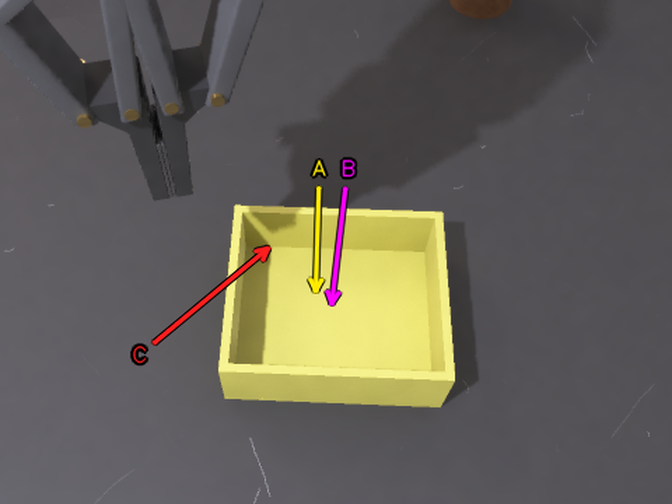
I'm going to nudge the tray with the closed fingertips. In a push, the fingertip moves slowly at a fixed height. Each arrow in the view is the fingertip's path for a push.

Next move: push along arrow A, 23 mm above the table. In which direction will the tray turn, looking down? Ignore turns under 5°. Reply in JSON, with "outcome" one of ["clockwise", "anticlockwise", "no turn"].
{"outcome": "anticlockwise"}
